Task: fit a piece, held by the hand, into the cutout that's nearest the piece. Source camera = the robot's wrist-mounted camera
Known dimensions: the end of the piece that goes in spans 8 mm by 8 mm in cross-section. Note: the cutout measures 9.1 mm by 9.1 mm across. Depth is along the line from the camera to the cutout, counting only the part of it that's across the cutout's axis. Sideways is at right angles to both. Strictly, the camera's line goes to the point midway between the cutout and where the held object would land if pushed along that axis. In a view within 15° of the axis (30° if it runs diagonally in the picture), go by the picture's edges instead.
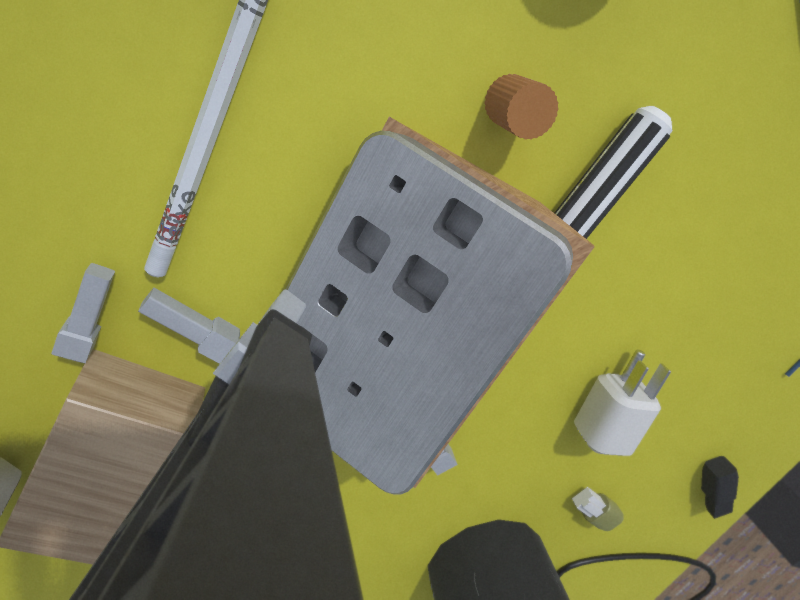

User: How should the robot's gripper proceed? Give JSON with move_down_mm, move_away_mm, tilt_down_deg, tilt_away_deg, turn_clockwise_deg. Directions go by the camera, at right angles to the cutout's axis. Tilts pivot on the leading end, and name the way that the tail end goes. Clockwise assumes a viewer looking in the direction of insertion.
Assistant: {"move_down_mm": 3.7, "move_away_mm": 4.6, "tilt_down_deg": -17, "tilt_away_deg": 8, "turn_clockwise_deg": -11}

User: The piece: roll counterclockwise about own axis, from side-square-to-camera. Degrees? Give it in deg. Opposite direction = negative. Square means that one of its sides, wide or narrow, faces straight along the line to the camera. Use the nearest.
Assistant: -6
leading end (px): [288, 306]
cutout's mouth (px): [332, 300]
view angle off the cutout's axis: 29°
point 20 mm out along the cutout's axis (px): [303, 313]
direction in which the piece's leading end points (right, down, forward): [0.08, -0.41, 0.91]

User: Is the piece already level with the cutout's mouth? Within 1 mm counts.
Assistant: no
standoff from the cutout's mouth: 33.3 mm
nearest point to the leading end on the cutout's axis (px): [281, 323]
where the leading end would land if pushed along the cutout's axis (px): [339, 286]
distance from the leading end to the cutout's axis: 5.9 mm
